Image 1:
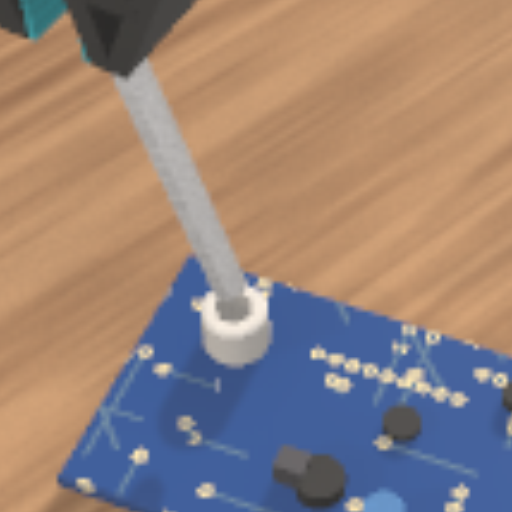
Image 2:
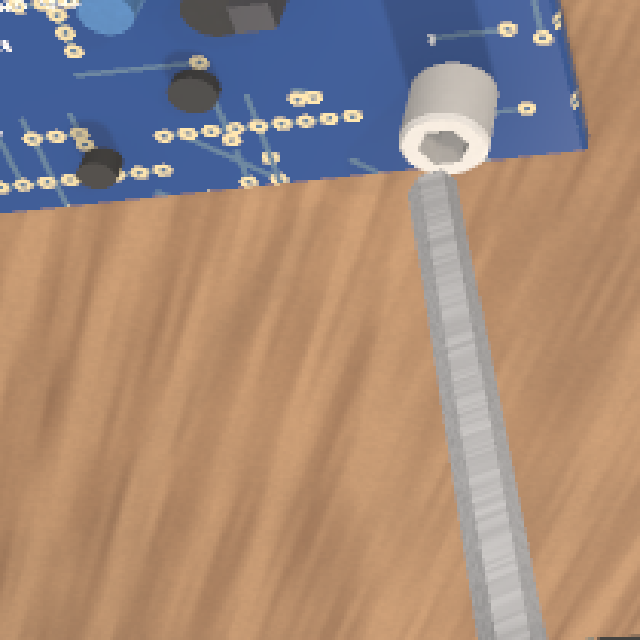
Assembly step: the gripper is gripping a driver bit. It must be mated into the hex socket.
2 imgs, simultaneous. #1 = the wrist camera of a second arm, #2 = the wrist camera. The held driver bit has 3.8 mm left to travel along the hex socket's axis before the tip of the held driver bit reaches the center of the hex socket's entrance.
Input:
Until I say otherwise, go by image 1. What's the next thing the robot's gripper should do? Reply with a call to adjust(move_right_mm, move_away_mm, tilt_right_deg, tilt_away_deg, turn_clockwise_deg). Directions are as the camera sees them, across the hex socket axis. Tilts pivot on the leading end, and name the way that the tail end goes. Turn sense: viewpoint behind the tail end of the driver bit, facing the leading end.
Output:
adjust(0.0, 0.5, 14, -11, -7)
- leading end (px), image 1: (231, 290)
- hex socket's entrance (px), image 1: (233, 308)
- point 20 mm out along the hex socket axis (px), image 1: (221, 184)
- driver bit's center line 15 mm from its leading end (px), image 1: (182, 183)
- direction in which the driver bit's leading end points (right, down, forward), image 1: [0.27, 0.68, 0.68]
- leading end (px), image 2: (431, 184)
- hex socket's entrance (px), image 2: (443, 147)
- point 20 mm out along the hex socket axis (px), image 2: (393, 394)
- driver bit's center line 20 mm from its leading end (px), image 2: (475, 431)
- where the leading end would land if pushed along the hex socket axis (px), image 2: (440, 144)
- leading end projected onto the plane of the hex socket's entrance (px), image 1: (233, 311)
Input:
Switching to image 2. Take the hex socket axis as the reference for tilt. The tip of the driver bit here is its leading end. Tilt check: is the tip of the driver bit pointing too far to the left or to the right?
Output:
left
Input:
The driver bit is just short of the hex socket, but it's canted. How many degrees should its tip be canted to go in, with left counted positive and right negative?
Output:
-18°
